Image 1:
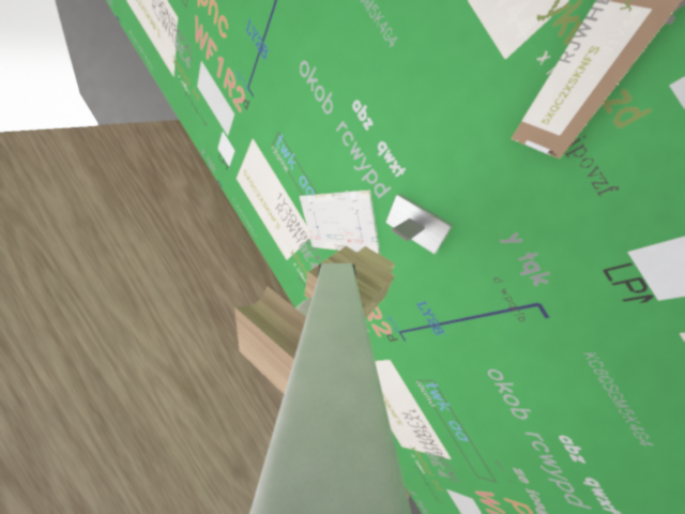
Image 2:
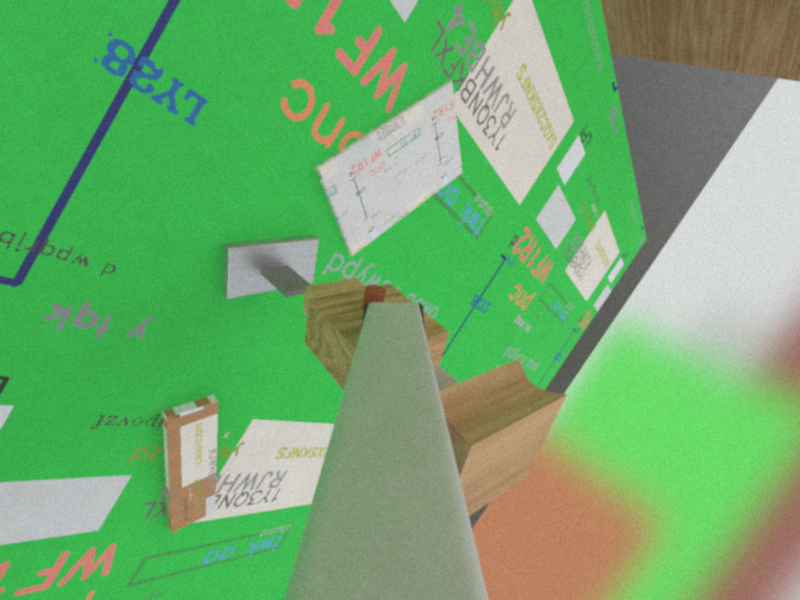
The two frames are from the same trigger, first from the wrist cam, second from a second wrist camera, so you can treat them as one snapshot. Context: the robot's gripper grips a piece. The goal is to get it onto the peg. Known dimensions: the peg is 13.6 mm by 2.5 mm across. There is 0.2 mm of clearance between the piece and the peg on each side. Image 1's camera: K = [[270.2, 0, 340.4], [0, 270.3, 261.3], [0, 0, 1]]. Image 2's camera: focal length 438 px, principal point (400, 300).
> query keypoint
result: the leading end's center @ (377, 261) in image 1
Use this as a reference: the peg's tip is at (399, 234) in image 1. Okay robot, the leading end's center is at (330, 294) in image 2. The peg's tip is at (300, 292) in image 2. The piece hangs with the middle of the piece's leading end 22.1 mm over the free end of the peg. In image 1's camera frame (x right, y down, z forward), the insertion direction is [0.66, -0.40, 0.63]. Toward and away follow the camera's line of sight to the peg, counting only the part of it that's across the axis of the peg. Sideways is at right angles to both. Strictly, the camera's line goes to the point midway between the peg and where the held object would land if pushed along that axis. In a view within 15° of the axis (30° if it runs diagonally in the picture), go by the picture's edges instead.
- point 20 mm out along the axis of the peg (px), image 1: (383, 245)
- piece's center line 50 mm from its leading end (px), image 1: (328, 304)
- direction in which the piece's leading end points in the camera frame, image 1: [0.59, -0.44, 0.67]
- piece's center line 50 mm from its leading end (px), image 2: (408, 370)
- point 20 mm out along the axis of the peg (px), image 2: (326, 314)
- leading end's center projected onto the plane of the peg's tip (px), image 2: (300, 269)
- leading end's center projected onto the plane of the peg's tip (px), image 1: (395, 248)
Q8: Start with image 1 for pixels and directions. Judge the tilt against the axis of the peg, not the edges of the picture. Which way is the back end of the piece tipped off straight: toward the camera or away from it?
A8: The back end is tipped toward the camera.
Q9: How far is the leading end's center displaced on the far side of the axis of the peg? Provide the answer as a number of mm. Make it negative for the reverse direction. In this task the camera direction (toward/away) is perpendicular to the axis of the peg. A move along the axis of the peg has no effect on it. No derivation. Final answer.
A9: +9.2
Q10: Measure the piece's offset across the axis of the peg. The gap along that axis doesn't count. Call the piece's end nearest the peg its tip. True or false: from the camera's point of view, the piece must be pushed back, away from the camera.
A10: False
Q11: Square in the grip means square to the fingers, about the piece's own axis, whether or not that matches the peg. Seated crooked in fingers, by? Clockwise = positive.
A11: +12°
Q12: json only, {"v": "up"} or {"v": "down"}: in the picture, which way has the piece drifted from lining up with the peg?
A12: {"v": "down"}
